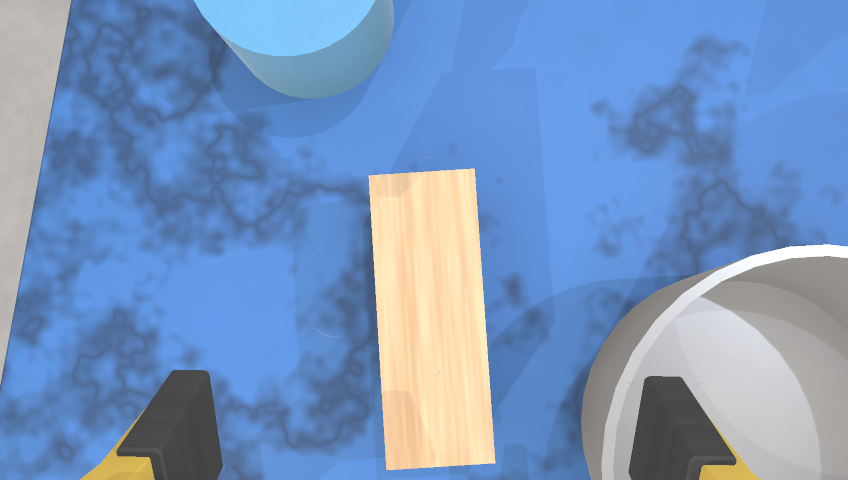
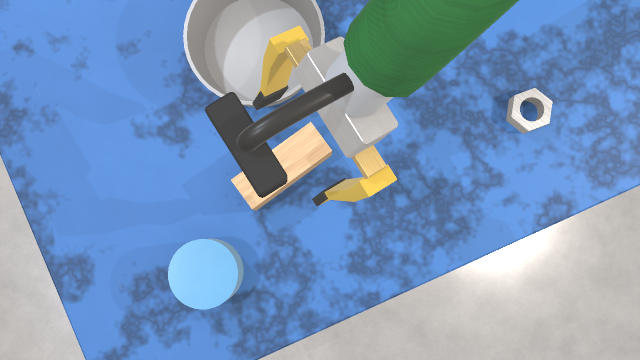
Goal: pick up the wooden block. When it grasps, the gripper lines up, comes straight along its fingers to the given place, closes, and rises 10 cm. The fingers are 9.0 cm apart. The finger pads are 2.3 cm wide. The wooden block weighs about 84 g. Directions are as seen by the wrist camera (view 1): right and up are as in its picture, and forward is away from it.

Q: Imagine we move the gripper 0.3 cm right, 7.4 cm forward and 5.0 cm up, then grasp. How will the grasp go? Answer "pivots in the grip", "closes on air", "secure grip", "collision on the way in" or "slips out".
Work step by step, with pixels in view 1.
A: Open fingertips: (302, 207) and (567, 210)
Their height above the table: 3.5 cm
Way in: clear.
The fingers overlap it by 1.3 cm from their tips.
Width at the pads: 3.5 cm
Once gripped, the pads press on it head-on.
Weight: about 84 g
Center of mass: (430, 313)
The pads can hold that.
Answer: secure grip

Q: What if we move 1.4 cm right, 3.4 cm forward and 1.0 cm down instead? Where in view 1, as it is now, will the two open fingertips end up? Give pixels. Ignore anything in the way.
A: (310, 420) and (641, 425)

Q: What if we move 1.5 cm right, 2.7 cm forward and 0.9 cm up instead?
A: (310, 355) and (656, 360)

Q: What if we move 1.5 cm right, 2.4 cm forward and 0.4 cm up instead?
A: (307, 375) and (659, 380)
